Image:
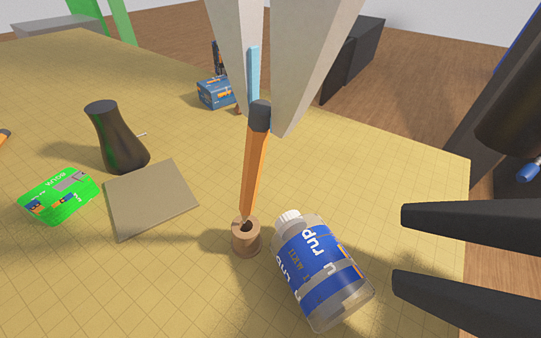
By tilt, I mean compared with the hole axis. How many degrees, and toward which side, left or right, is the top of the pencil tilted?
6 degrees, right
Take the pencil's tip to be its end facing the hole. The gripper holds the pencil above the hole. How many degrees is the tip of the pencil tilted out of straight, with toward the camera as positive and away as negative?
-8°
